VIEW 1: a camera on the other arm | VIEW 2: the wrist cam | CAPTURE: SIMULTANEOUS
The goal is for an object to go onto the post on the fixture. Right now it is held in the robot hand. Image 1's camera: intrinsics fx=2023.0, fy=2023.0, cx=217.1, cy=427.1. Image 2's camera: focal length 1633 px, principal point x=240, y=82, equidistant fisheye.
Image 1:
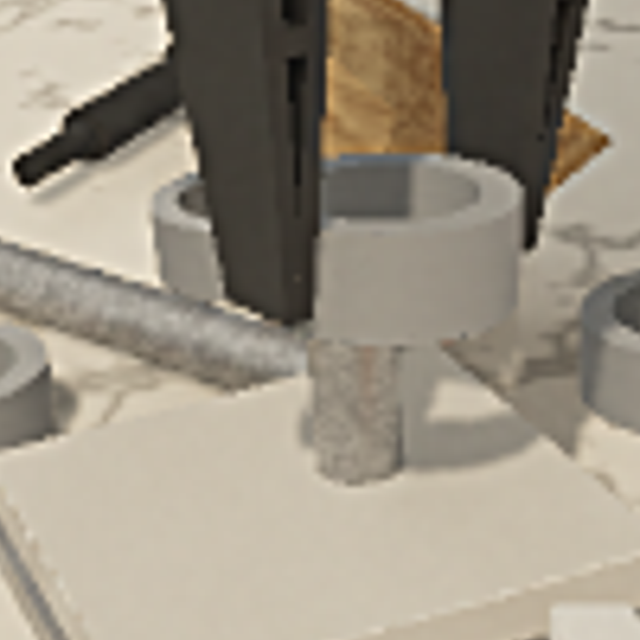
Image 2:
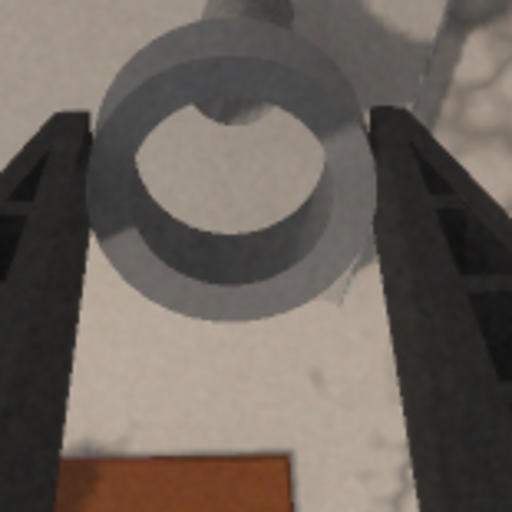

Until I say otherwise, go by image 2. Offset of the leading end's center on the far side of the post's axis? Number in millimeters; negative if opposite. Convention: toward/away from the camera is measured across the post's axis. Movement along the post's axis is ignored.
6.1
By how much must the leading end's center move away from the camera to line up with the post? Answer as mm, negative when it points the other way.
-6.1
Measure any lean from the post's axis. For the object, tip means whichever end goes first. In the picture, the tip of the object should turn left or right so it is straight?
right
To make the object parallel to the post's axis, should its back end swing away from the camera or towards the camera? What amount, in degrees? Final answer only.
away, 1°
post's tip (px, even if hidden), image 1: x=348, y=291
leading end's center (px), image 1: x=386, y=298
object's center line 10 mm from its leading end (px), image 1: x=387, y=198
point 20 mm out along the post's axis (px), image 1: x=334, y=97
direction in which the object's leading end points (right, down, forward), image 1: [0.03, 0.91, 0.41]
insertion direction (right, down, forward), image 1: [0.10, 0.88, 0.46]
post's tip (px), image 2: x=234, y=79
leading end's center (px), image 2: x=230, y=146
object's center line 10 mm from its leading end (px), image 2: x=231, y=190
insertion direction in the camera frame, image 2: [0.07, -0.34, 0.94]
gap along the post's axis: 1.2 mm
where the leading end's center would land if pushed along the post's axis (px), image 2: x=231, y=141
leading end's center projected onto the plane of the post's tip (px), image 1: x=387, y=310
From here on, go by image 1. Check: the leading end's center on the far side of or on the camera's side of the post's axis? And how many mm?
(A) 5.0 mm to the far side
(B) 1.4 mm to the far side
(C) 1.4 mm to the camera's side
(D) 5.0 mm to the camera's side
D
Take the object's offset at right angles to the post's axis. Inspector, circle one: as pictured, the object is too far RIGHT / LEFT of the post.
Right
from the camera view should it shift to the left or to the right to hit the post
to the left
